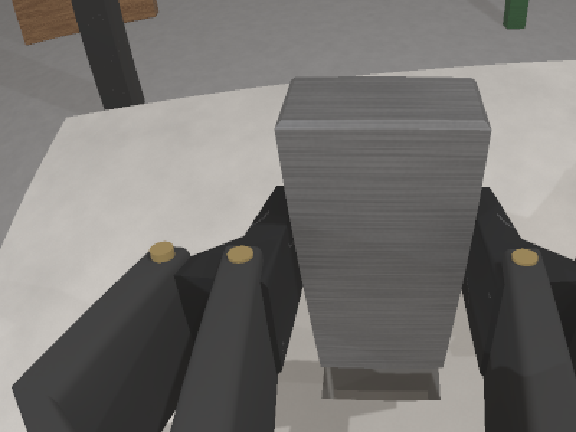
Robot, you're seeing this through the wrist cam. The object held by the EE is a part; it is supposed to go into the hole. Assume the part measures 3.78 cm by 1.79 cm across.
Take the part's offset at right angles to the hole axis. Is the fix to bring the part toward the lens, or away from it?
Away from the lens, 1.8 mm.
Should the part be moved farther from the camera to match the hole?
Yes
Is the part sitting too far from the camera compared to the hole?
No
